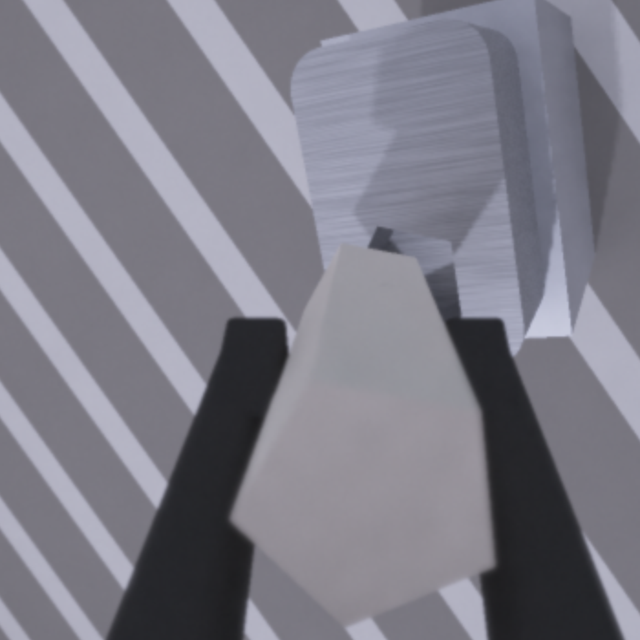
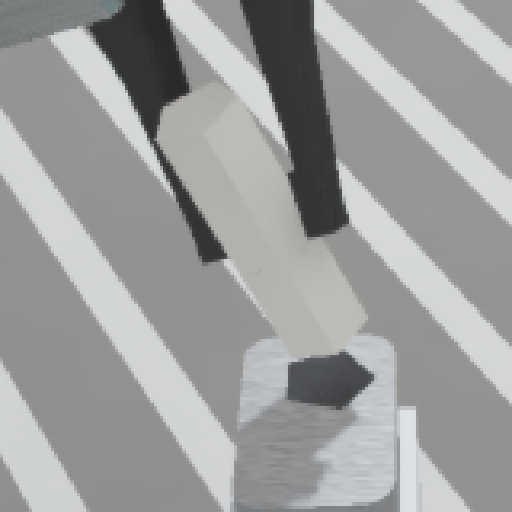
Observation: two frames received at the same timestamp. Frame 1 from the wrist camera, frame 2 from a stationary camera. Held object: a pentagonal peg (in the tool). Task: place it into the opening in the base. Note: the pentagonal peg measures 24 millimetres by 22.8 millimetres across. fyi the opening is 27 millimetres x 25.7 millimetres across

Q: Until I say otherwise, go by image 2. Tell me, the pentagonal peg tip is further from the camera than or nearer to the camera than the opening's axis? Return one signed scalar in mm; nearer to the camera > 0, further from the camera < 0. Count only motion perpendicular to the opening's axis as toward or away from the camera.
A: 2.1
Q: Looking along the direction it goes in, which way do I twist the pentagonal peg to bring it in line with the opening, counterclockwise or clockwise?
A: Twist it 2.7° counterclockwise.
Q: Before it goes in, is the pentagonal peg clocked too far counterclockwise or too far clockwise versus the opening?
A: clockwise
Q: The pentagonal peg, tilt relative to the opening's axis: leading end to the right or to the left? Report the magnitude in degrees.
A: right, 21.2°
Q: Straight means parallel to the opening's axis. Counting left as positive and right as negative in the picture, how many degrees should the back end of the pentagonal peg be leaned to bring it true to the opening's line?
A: -21.2°
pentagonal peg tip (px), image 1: [368, 300]
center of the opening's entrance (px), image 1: [406, 283]
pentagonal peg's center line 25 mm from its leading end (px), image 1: [369, 334]
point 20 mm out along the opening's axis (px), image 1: [375, 310]
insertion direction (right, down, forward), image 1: [0.35, -0.28, 0.89]
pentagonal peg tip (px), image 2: [327, 330]
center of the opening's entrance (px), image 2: [327, 379]
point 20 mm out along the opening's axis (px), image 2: [323, 325]
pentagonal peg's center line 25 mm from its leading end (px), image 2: [288, 266]
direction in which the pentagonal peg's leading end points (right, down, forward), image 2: [0.35, 0.72, 0.60]
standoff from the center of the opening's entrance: 19.5 mm
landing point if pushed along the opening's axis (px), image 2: [331, 384]
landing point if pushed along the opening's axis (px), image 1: [399, 275]
